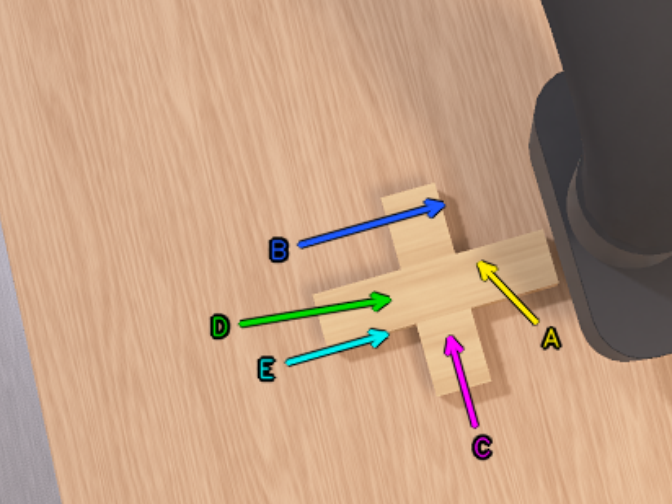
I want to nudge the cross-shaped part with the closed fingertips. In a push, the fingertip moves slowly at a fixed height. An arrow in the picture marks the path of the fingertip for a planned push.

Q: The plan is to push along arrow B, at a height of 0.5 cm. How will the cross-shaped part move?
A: It slides, and turns clockwise by about 30° (seen from above).
